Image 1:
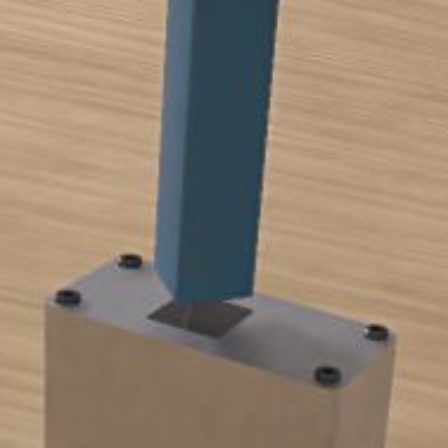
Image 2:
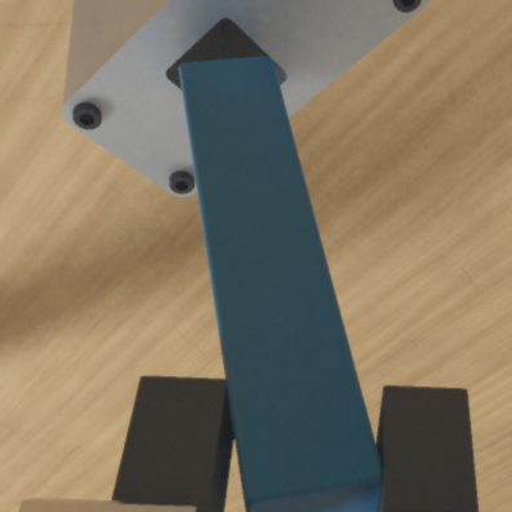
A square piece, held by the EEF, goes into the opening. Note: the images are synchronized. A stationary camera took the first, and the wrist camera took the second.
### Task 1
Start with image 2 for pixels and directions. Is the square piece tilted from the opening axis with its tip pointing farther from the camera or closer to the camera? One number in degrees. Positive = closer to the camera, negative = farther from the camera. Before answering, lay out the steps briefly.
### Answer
If it were straight, the square piece would be seen about 35° from end-on
It's seen about 36° from end-on
Its back end leans 36 - 35 = 1° farther from the camera, so its tip points closer to the camera
Answer: 1
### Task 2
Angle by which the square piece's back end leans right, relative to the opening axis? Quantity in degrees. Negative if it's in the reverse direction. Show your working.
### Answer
Tip at x=229, y=98
50 mm back along its center line: x=261, y=251
If it were straight, that would be at x=244, y=250
The difference has a component of 16.8 px right
At about 5.02 px/mm, that's 16.8 / 5.02 = 3.3 mm
Its back end leans asin(3.3 / 50) = 4° that way, so its tip points left
Answer: 4
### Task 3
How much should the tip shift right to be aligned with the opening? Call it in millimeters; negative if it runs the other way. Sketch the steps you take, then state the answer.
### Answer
Tip at x=229, y=98, opening at x=227, y=75
Gap along the axis ≈ 9.2 mm
Pushed straight in, it lands at x=227, y=75
Its miss has a component of 0.1 px right
Scale that way ≈ 4.14 px/mm
Offset = 0.1 / 4.14 = 0.0 mm
Answer: 0.0
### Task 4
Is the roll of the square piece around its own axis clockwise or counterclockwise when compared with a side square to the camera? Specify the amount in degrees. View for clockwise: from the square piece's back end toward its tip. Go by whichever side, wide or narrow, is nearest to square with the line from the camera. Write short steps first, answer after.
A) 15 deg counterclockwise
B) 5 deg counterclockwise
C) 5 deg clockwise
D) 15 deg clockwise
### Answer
Across its tip, its midline runs from x=186, y=102 to x=271, y=94
Square to the camera, that would run from x=187, y=105 to x=271, y=91
So it's rolled about 5° clockwise
Answer: C
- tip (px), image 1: x=203, y=283
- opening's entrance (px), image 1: x=201, y=314
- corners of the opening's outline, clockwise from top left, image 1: x=144, y=317, x=186, y=290, x=257, y=310, x=217, y=339
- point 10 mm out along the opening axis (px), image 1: x=203, y=280
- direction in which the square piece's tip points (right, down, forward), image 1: [-0.17, 0.85, 0.49]
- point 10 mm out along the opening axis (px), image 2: x=229, y=100
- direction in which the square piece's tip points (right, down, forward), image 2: [-0.22, -0.81, 0.55]
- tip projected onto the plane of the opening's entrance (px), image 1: x=201, y=314
